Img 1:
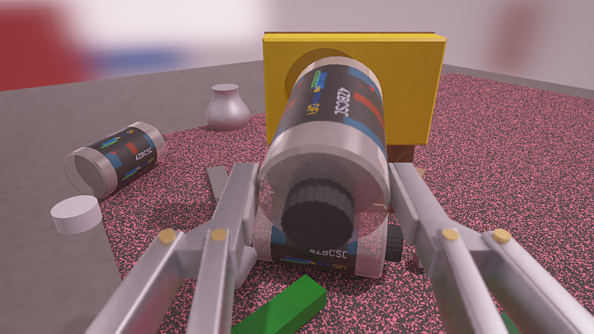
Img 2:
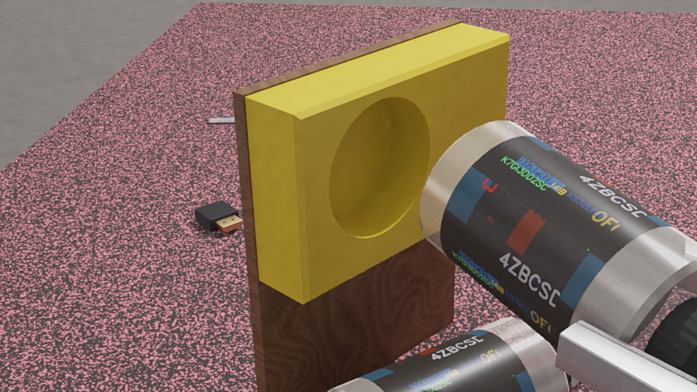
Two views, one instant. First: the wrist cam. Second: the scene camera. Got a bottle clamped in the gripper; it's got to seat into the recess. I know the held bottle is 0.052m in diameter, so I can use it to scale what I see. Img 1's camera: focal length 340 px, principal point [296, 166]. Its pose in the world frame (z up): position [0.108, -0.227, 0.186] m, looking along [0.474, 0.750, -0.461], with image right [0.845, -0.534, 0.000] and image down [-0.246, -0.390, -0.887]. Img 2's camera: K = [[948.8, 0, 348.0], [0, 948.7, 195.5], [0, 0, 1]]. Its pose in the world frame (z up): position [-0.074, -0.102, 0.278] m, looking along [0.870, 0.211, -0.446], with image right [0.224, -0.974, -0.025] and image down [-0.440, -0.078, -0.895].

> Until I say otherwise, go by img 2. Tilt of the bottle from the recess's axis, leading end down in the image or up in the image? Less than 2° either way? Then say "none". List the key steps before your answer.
Leading end at [472, 183]
50 mm back along its center line: [574, 259]
If it were straight, that would be at [594, 228]
The difference has a component of 35.9 px down in the image
At about 3.09 px/mm, that's 35.9 / 3.09 = 11.6 mm
Its back end leans asin(11.6 / 50) = 13° that way, so its leading end points up in the image
Answer: up

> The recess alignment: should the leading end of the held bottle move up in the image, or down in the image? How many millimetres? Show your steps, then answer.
Leading end at [472, 183], recess at [382, 168]
Gap along the axis ≈ 40.5 mm
Pushed straight in, it lands at [389, 152]
Its miss has a component of 17.8 px up in the image
Scale that way ≈ 2.6 px/mm
Offset = 17.8 / 2.6 = 6.8 mm
Answer: 6.8 mm down

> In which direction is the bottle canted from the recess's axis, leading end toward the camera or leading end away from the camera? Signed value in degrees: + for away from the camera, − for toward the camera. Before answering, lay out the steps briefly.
If it were straight, the bottle would be seen about 57° from end-on
It's seen about 55° from end-on
Its back end leans 57 - 55 = 2° toward the camera, so its leading end points away from the camera
Answer: +2
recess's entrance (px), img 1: [324, 90]
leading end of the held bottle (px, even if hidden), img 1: [336, 98]
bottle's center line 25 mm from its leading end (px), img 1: [333, 119]
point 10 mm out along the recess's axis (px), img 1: [325, 94]
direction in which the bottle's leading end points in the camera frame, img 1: [0.16, -0.60, 0.78]
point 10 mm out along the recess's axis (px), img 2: [401, 176]
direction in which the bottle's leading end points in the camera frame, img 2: [-0.57, -0.50, 0.65]
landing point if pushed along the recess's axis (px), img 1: [330, 82]

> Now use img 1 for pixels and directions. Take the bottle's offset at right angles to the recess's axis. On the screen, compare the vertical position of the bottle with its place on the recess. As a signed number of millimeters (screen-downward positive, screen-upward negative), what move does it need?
+5.4 mm
